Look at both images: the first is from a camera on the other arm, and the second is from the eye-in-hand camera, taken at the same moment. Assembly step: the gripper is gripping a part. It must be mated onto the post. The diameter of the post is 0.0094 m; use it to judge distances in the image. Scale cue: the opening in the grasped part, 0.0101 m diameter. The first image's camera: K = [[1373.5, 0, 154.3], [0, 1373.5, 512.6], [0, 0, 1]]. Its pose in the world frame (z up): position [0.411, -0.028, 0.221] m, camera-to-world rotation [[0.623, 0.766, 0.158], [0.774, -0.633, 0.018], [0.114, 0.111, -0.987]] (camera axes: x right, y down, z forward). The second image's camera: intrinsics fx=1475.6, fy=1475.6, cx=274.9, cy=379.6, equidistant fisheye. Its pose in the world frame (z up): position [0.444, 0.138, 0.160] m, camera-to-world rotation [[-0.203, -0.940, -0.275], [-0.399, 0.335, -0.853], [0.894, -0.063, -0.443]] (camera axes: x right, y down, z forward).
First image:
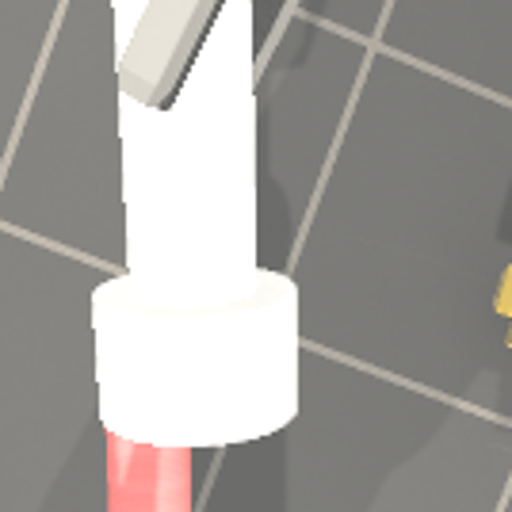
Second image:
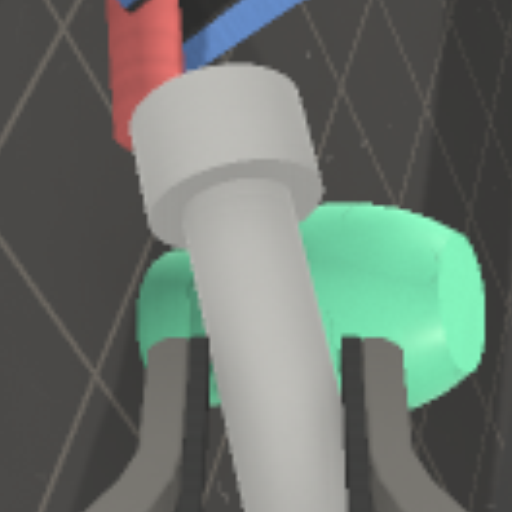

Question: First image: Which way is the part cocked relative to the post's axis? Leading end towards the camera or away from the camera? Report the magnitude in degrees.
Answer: 6 deg away
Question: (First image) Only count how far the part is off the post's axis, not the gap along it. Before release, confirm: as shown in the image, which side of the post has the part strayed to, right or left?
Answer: Right
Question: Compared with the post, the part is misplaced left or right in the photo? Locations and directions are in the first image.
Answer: Right
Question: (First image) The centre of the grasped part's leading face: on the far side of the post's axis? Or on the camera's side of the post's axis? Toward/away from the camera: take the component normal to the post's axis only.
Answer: Camera's side
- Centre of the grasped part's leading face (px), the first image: [198, 412]
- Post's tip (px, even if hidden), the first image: [147, 403]
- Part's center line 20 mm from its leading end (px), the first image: [190, 219]
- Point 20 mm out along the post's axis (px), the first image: [141, 219]
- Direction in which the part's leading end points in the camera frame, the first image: [0.05, 0.91, 0.40]
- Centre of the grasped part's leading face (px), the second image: [214, 112]
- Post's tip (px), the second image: [153, 146]
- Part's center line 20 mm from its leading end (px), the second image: [248, 261]
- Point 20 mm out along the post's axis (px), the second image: [164, 293]
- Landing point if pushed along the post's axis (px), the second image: [213, 103]
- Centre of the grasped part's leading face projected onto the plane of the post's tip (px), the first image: [198, 423]
